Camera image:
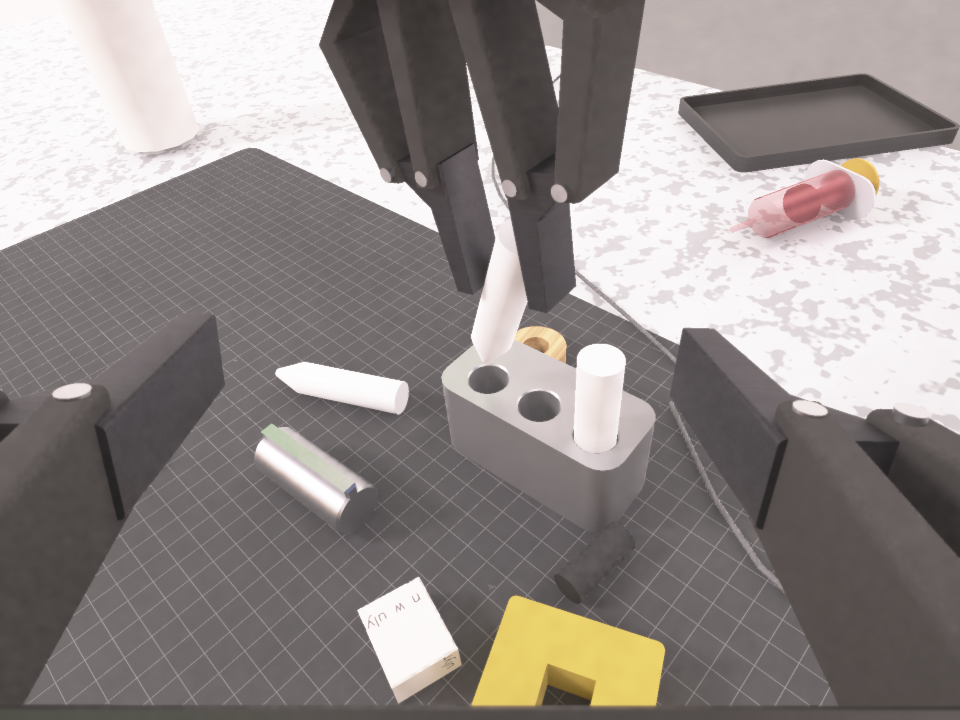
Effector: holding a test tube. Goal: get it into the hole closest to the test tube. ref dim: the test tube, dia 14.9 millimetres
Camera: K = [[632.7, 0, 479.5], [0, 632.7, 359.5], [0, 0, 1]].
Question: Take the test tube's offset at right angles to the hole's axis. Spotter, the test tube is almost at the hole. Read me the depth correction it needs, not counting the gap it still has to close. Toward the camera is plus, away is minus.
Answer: -2 mm
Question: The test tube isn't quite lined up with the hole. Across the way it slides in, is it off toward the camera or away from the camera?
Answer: toward
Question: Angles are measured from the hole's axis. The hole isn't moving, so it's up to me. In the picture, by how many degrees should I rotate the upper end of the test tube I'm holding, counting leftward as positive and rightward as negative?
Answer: 12°
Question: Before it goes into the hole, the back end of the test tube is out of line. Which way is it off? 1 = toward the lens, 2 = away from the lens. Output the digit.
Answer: 1
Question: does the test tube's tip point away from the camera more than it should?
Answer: yes
